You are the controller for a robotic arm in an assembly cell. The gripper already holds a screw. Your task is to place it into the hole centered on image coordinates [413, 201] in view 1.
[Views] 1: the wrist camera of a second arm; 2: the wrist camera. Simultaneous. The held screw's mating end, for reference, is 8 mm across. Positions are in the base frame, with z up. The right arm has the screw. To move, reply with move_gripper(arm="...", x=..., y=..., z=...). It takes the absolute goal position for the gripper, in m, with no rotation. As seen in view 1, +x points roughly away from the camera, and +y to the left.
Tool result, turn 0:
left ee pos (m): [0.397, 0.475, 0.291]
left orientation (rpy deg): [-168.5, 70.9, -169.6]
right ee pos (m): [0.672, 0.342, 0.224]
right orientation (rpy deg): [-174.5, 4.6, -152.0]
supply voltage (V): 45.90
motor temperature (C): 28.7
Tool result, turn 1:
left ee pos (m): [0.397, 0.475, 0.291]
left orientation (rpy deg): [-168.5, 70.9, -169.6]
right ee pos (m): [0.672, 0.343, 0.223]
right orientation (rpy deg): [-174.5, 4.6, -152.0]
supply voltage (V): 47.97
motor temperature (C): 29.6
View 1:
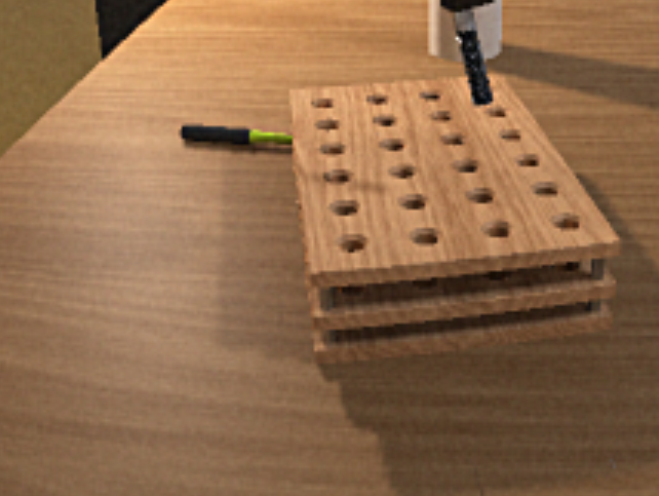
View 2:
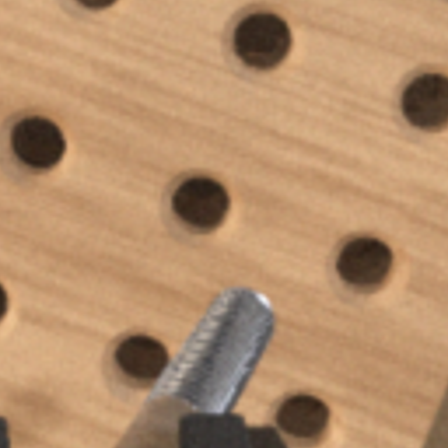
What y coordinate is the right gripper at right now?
0.343
